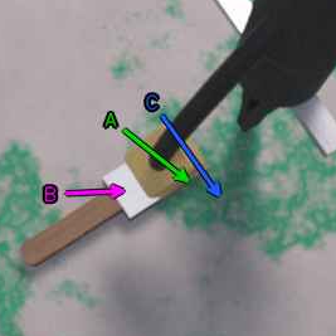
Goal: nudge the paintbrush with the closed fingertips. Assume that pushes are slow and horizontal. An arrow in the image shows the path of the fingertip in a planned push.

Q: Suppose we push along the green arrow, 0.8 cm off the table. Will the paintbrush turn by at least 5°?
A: Yes
